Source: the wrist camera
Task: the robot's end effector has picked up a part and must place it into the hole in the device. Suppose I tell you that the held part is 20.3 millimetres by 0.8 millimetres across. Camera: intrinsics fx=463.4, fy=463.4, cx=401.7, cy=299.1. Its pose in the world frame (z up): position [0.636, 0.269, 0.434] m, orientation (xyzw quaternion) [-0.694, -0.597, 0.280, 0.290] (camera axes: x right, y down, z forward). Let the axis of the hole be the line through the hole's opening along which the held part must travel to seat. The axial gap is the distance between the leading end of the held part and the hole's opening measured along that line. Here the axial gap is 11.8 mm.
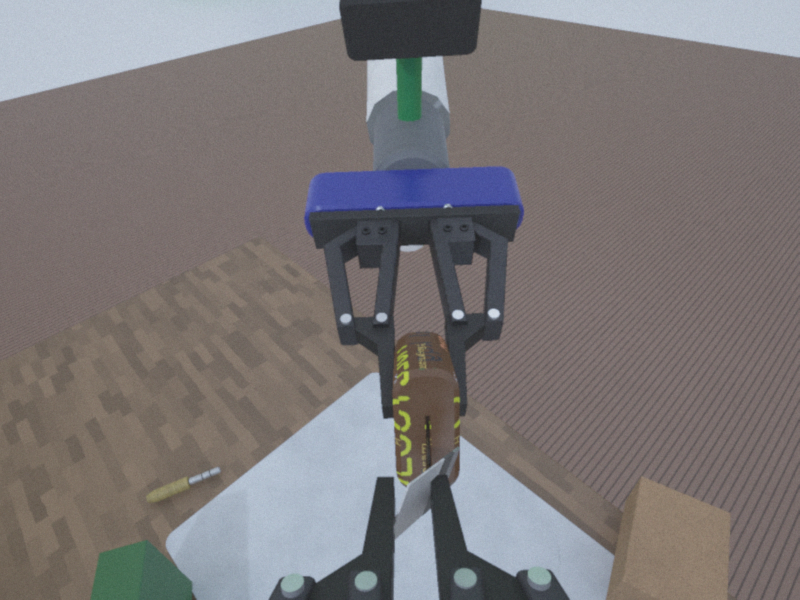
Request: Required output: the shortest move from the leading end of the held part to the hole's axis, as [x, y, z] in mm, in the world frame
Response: [-2.2, -5.2, 2.9]
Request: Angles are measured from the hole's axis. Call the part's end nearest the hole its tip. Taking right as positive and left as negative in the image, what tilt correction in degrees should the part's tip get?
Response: -31°
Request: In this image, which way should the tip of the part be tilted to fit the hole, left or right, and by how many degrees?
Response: Left, 31 degrees
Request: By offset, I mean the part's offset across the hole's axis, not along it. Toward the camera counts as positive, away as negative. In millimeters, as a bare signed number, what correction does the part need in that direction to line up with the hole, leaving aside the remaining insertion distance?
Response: 3.8
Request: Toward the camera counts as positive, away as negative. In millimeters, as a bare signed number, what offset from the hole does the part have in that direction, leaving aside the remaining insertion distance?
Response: -3.8
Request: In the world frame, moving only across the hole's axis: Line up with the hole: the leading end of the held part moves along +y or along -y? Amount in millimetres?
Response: 5.2 mm -y
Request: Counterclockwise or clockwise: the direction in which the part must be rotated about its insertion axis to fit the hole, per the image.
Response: counterclockwise
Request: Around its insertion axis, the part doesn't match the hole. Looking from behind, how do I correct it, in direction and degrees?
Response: Counter-clockwise by 20°
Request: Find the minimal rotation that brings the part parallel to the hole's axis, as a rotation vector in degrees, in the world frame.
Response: [-15, 11, 28]
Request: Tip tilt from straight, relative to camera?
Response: 14° away from the camera.
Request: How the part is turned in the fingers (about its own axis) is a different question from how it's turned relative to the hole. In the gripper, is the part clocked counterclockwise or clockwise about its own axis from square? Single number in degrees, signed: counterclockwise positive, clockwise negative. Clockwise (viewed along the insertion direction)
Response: -23
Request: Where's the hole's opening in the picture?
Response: (428, 445)
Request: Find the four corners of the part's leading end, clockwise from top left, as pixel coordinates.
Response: (458, 446), (460, 448), (438, 501), (436, 499)
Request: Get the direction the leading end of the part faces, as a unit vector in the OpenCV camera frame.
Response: [0.54, -0.06, 0.84]
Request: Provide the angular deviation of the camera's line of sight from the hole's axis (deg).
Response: 31
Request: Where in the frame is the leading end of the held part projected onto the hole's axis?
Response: (430, 465)
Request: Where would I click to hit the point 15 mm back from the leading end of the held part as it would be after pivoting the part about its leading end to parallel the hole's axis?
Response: (453, 506)
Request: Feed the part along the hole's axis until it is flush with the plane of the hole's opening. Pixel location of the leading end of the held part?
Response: (444, 453)
